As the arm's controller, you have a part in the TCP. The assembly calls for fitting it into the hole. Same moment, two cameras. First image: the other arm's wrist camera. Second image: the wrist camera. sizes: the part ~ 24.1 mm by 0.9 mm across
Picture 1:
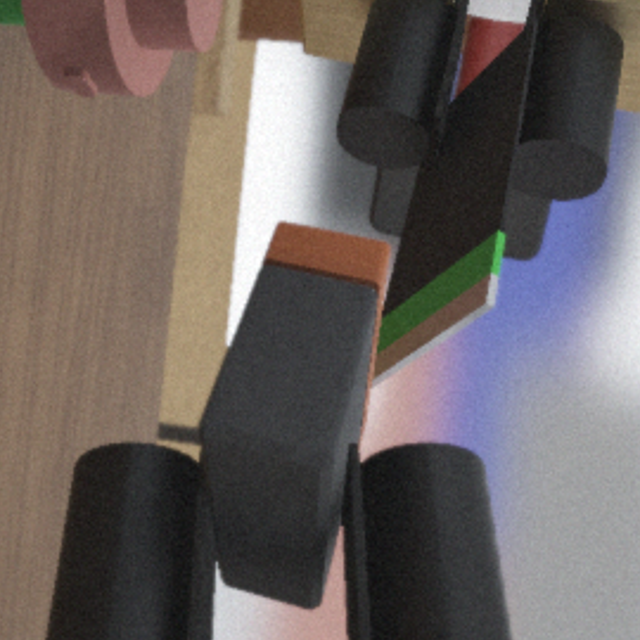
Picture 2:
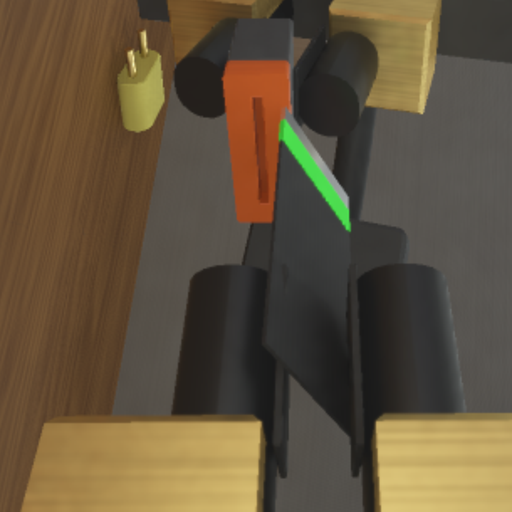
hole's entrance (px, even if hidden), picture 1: (326, 334)
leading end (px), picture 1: (420, 351)
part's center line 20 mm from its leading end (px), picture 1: (449, 221)
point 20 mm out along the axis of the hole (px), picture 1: (365, 207)
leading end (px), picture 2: (316, 154)
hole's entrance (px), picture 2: (260, 154)
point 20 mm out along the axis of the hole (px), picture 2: (251, 227)
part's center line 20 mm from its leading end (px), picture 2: (315, 229)
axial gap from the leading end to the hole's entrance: 0.7 mm
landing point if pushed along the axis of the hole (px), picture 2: (316, 152)
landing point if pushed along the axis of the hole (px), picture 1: (419, 356)
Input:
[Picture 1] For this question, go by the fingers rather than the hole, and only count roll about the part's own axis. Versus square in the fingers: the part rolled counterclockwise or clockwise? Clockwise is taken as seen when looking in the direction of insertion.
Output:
counterclockwise
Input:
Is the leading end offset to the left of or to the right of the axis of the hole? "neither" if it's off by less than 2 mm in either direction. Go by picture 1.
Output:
right
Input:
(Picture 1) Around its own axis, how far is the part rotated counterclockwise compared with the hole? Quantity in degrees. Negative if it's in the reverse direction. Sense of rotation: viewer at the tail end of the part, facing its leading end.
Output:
29
